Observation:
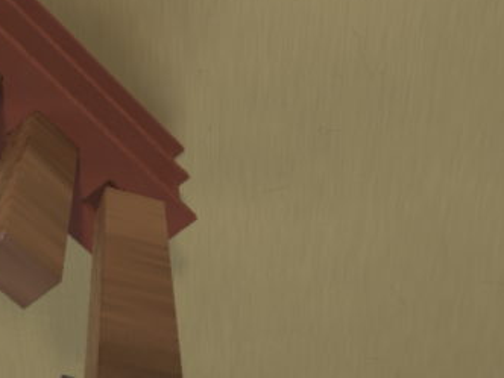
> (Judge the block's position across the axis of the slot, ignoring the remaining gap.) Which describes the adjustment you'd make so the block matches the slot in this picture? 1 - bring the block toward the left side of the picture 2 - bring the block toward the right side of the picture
1
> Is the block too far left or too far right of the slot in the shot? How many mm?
Right, 3.7 mm
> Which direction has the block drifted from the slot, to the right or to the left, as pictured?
It has drifted to the right.
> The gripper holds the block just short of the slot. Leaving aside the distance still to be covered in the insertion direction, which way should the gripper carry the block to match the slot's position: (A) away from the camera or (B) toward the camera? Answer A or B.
A
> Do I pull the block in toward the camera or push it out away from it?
Push it out away from the camera, 5.7 mm.
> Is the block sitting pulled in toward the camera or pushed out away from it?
Pulled in toward the camera, 5.7 mm.
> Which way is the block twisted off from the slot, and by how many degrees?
Counterclockwise, 30°
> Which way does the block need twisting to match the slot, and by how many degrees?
Clockwise, 30°
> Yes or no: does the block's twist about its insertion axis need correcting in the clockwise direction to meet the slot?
Yes
